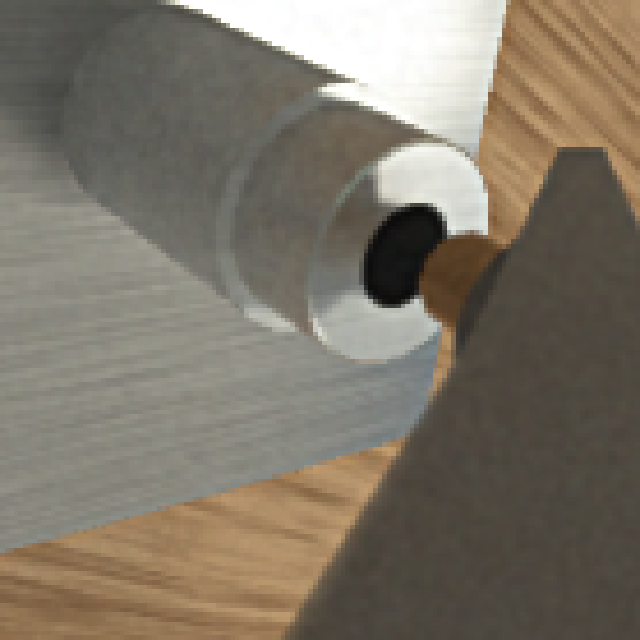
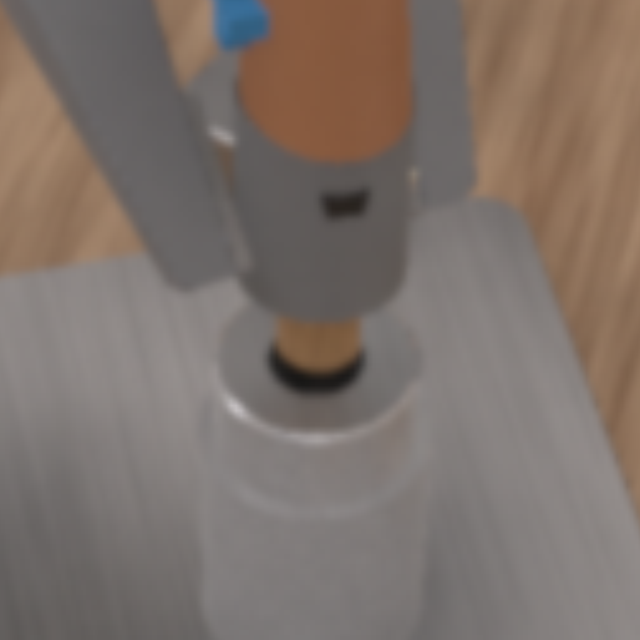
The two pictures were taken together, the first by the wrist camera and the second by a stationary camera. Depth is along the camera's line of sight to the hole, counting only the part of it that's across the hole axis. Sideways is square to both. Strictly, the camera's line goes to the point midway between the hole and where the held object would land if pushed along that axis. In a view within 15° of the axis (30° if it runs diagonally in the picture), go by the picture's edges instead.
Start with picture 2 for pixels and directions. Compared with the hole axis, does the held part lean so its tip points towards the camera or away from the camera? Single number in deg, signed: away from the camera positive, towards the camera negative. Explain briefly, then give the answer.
Tip at [318, 343]
30 mm back along its center line: [323, 144]
If it were straight, that would be at [322, 166]
The difference has a component of 24.0 px away from the camera
At about 6.54 px/mm, that's 24.0 / 6.54 = 3.7 mm
Its tail end leans asin(3.7 / 30) = 7° that way, so its tip points towards the camera
So: -7
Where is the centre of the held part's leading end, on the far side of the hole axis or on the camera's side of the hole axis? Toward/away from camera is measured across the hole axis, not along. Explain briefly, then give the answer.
Picture 2: tip at [318, 343], hole at [316, 358]
Picture 1: tip at [457, 276], hole at [405, 255]
Let g be the gap along the axis, d the offset away from picture 2's camera, and s the offset to the right in picture 2
s ≈ 0.3 mm
In picture 2 it looks 1.8 mm out along the axis: 0.65 g + 0.76 d = 1.8
In picture 1 it looks 5.5 mm out along the axis: 0.76 g - 0.63 d - 0.16 s = 5.5
Solving: g = 5.4 mm, d = -2.3 mm
So: Camera's side
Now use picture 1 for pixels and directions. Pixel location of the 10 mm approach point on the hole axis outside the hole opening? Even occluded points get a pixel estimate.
[474, 294]
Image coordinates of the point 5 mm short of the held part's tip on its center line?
[488, 294]
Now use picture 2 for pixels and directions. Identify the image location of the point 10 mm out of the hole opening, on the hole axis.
[317, 303]
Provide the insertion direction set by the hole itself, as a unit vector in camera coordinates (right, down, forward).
[0.01, 0.59, 0.81]
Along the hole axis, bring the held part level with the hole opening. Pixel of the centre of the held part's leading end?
[318, 372]
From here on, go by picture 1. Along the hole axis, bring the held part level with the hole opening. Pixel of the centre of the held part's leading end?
[421, 255]
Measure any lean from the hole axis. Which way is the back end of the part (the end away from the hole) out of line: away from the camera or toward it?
Toward it
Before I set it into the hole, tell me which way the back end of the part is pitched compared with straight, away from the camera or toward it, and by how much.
Toward the camera by 7°
